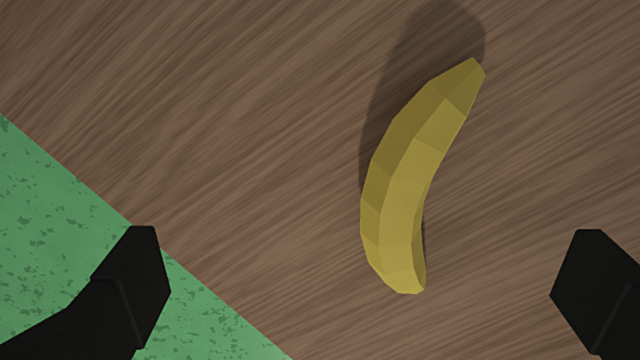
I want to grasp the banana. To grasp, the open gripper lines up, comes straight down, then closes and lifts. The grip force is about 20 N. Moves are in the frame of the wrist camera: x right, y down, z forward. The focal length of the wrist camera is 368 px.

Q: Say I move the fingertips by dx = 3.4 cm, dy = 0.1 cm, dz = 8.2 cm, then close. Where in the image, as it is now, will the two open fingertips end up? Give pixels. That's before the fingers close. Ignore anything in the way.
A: (304, 226) and (520, 228)

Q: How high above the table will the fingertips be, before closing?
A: 0.8 cm

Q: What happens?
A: It's held firmly, and lifts cleanly.
